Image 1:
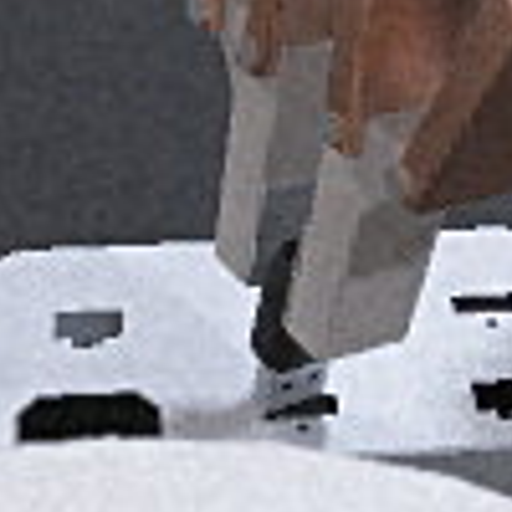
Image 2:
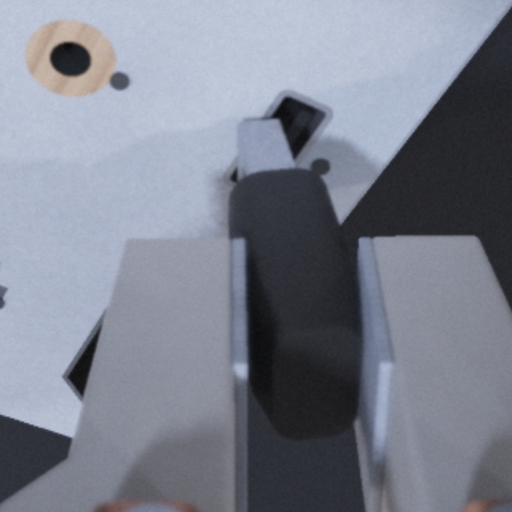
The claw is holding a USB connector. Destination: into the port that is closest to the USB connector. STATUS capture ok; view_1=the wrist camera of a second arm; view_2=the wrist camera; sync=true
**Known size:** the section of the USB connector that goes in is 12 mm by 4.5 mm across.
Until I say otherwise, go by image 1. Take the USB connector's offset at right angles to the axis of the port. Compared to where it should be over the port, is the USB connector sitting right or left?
left
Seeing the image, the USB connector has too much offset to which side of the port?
The left
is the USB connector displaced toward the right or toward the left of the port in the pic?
toward the left
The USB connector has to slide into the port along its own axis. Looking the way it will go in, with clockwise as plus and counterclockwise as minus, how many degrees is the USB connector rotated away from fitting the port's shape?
-28°
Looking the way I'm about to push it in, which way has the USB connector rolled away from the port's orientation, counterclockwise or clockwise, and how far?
Counterclockwise, 28°.
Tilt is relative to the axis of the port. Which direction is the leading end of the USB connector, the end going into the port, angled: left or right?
left
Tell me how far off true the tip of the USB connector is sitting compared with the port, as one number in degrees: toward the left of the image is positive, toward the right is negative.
9°
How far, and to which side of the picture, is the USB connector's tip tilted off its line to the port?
9° to the left
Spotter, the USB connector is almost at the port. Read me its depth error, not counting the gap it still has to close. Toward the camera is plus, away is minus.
-1 mm
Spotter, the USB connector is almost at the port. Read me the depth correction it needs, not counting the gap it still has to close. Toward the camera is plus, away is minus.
+1 mm
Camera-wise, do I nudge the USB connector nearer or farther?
nearer
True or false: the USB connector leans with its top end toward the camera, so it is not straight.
True
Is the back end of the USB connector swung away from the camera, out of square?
No
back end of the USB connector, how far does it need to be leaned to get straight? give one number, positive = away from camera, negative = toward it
+3°
